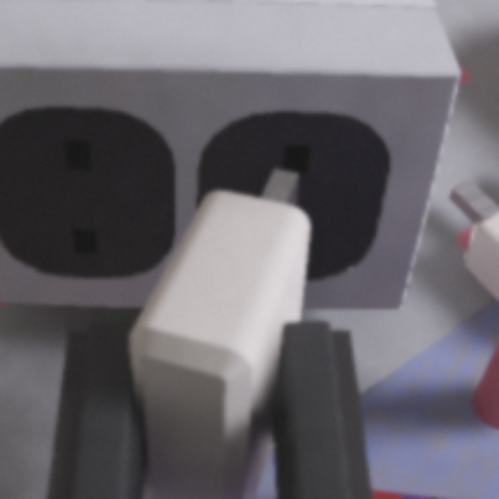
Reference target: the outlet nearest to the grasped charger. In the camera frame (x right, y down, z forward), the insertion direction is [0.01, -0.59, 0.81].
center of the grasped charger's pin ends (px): (282, 235)
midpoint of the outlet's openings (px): (290, 205)
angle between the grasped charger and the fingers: 19°
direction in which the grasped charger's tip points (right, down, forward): [0.34, -0.52, 0.78]

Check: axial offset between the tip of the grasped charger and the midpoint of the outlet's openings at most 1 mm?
no
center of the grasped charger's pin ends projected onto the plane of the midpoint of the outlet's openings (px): (277, 180)

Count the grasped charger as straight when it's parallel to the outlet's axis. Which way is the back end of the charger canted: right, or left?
It's canted left.

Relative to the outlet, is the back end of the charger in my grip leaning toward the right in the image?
No

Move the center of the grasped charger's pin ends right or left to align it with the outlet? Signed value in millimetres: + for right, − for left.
2.0

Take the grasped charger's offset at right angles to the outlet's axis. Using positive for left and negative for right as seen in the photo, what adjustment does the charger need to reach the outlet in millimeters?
-2.0 mm

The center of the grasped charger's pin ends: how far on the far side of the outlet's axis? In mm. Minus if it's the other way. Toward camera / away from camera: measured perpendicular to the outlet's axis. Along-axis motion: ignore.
-6.5

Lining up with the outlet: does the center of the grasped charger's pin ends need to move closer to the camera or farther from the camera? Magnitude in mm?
farther, 6.5 mm

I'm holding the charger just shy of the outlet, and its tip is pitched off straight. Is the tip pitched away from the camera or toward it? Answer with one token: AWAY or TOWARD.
AWAY
